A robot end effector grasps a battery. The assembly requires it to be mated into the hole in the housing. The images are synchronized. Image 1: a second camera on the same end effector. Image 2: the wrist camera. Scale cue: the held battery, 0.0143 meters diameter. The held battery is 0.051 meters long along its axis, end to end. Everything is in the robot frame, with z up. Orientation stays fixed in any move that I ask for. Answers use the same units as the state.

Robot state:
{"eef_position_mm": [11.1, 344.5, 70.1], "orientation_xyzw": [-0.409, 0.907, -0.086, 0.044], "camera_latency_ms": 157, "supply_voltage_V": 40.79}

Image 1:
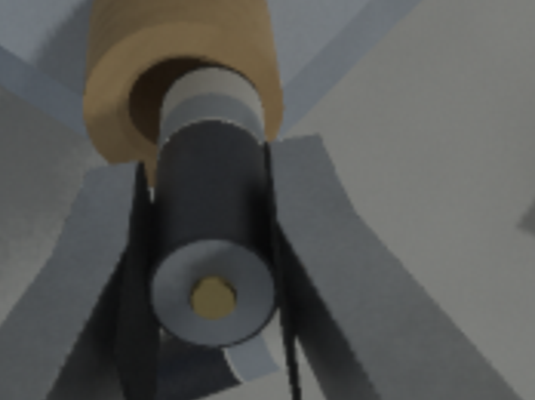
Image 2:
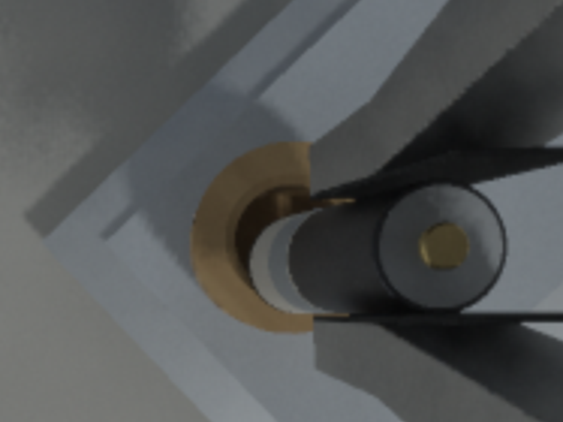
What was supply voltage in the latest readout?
40.79 V
